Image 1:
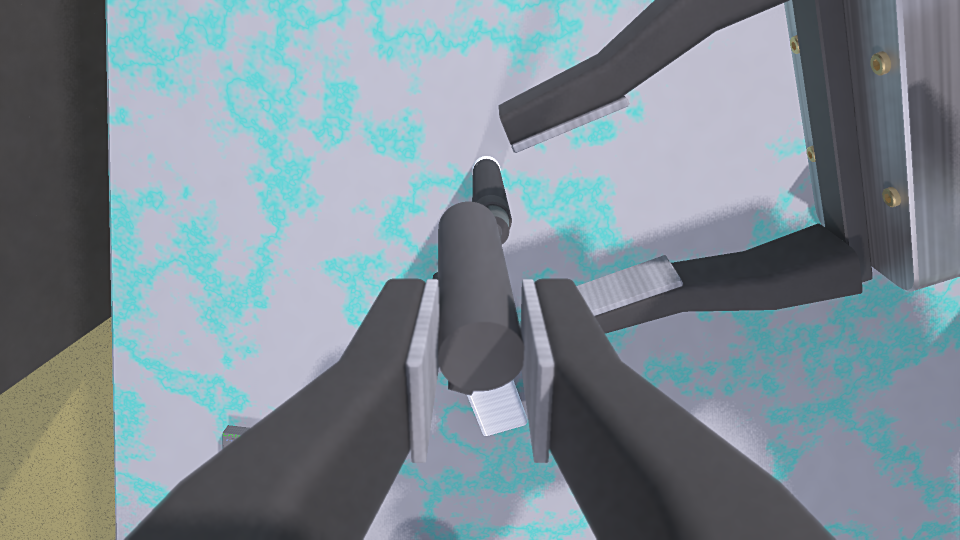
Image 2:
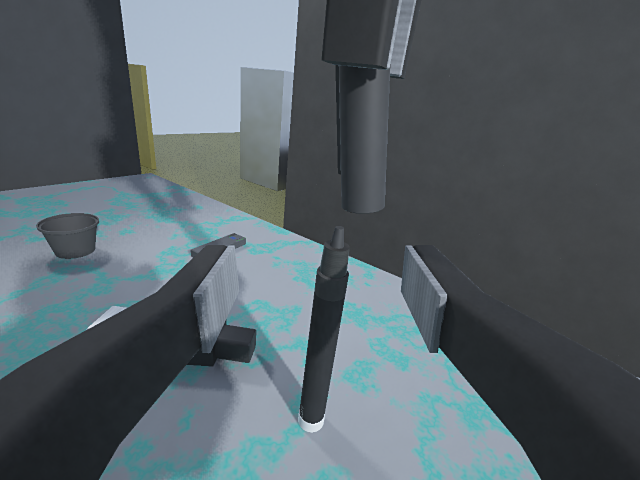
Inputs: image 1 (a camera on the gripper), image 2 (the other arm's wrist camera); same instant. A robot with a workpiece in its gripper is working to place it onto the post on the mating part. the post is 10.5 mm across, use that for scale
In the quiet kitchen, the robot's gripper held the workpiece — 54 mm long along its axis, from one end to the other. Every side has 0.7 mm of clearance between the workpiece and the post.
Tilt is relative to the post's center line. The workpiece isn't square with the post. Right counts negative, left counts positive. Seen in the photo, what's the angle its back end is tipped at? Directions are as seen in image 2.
9°

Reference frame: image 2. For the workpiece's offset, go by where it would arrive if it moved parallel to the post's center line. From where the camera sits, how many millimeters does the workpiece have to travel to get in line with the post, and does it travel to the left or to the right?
7.0 mm, to the left

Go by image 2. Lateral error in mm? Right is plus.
7.0 mm

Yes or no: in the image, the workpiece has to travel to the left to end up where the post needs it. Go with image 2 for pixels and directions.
Yes

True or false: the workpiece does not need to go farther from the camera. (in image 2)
True

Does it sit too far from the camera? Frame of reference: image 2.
Yes.
